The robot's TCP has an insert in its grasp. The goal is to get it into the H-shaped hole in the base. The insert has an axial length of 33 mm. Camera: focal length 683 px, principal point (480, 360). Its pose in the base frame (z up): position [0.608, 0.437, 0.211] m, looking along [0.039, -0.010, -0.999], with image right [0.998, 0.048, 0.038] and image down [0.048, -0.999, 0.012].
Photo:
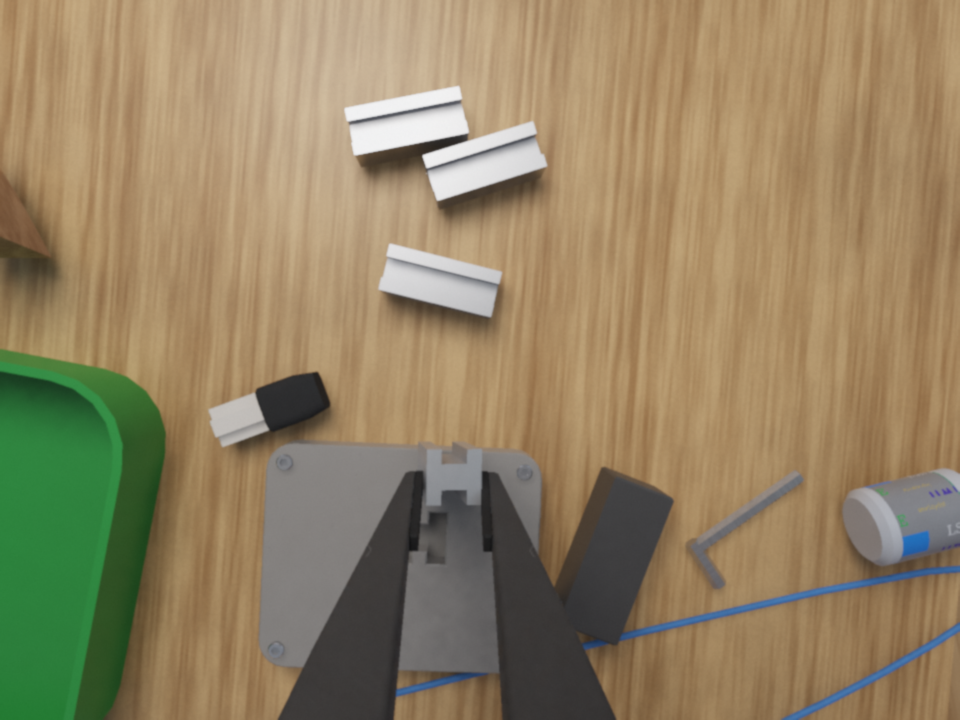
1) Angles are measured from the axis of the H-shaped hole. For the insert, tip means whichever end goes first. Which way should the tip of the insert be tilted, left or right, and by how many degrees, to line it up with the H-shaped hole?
Right, 7 degrees
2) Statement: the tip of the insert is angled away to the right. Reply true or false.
false
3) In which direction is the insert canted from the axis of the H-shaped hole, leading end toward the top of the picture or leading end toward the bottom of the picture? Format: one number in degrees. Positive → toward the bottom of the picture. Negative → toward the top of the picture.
4
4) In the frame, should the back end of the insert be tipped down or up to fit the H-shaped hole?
down
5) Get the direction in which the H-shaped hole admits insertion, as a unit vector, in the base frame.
[0.00, 0.00, -1.00]
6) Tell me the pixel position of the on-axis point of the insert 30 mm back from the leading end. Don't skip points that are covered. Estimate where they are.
(452, 475)
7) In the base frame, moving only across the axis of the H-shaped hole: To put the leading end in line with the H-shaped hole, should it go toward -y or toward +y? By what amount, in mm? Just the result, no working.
-y, 22 mm
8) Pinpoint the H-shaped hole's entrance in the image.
(420, 538)
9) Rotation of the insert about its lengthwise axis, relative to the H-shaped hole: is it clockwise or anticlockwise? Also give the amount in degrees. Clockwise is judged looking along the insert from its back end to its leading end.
anticlockwise, 2°
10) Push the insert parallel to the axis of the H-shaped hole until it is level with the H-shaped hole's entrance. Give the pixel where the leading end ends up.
(441, 463)
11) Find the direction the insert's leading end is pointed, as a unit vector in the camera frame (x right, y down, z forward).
[-0.15, 0.06, 0.99]
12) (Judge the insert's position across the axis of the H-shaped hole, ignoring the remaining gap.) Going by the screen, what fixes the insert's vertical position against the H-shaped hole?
Bring it lower
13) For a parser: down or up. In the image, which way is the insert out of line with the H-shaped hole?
up
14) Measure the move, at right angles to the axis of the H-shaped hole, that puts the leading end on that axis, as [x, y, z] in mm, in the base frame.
[-5.1, -22.5, 0.0]
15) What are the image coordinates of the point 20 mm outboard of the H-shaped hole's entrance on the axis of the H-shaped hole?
(416, 558)
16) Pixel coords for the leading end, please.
(440, 464)
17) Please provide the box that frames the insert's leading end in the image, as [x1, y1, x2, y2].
[417, 441, 464, 488]
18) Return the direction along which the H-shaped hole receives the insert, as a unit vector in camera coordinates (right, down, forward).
[-0.04, -0.01, 1.00]
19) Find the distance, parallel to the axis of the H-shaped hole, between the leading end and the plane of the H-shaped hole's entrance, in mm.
3 mm
